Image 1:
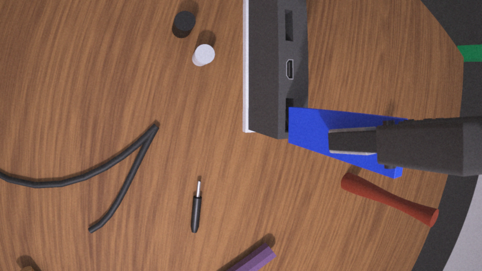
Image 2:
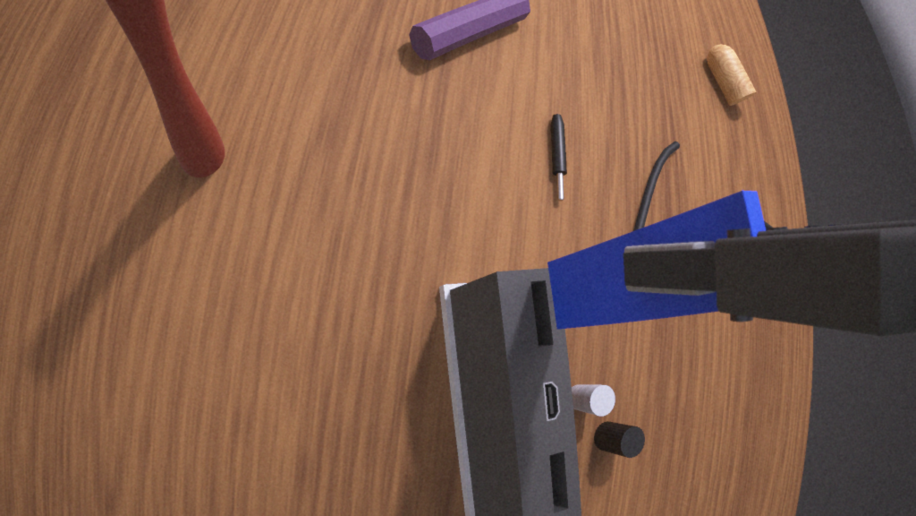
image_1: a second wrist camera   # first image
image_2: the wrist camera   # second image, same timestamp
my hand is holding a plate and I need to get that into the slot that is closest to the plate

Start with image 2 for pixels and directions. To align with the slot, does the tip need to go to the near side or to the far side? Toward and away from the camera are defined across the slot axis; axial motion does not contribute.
near side
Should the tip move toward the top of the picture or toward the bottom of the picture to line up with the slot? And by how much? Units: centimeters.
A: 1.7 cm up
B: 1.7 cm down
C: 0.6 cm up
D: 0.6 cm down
D
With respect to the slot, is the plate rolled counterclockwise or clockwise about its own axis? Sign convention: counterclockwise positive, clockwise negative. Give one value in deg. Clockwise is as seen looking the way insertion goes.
1
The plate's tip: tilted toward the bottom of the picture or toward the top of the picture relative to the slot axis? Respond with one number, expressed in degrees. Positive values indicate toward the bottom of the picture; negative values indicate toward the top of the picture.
0
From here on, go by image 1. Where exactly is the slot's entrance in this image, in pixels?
(289, 115)
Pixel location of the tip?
(292, 124)
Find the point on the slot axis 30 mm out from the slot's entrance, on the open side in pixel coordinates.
(312, 118)
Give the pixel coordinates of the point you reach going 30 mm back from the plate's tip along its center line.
(317, 129)
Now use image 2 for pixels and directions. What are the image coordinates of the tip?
(559, 294)
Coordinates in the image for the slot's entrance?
(542, 313)
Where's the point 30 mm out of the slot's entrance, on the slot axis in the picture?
(583, 306)
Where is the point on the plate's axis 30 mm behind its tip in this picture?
(604, 284)
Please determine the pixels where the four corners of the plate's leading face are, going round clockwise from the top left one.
(547, 262), (561, 261), (570, 327), (556, 329)
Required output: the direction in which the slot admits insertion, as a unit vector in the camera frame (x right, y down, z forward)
[-0.32, 0.18, 0.93]
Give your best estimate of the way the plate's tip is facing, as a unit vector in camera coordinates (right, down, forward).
[-0.32, 0.18, 0.93]
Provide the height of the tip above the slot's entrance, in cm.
1.0 cm
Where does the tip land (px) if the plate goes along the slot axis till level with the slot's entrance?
(547, 297)
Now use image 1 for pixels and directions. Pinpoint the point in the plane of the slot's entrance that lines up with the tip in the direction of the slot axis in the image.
(285, 123)
